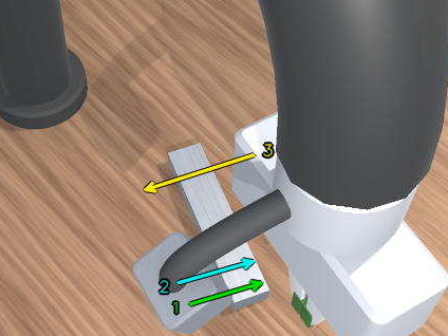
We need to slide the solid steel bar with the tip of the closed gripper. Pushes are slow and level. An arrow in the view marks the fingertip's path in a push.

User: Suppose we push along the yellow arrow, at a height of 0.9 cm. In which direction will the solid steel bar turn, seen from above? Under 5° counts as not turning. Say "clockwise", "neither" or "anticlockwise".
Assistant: anticlockwise

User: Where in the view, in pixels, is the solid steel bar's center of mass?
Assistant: (215, 222)

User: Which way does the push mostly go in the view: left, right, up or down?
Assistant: left
